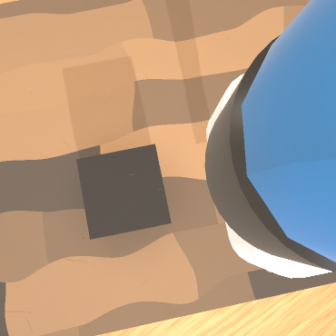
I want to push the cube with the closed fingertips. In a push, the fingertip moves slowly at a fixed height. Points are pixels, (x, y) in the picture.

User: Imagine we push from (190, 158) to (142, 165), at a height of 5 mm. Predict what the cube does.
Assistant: It slides, and turns counterclockwise by about 15° (seen from above).
